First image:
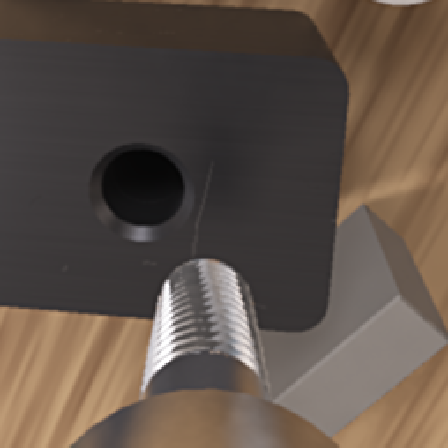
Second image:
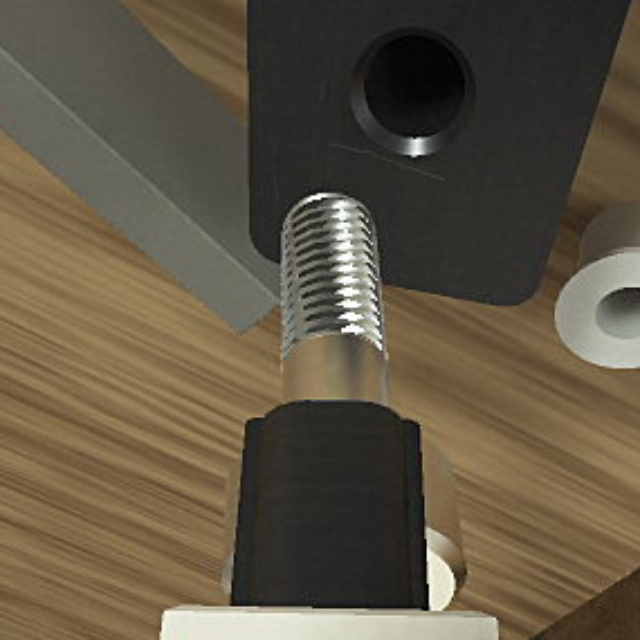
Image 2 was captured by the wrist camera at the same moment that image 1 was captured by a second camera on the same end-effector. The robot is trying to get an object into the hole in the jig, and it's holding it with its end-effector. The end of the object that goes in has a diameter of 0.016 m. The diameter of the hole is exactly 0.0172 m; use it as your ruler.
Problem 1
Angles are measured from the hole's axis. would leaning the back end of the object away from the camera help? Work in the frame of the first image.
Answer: yes
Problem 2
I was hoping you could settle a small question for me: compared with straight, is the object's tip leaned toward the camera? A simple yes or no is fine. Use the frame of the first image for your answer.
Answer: No
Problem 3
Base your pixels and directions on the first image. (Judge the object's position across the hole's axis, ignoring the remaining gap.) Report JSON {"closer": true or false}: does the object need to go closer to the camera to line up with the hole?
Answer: {"closer": true}
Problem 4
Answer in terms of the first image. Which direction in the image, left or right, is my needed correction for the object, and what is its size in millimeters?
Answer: Left, 15.3 mm
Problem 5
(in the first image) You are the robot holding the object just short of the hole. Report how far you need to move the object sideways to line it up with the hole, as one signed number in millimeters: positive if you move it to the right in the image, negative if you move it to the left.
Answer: -15.3 mm
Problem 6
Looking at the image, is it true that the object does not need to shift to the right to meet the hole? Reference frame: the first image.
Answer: Yes
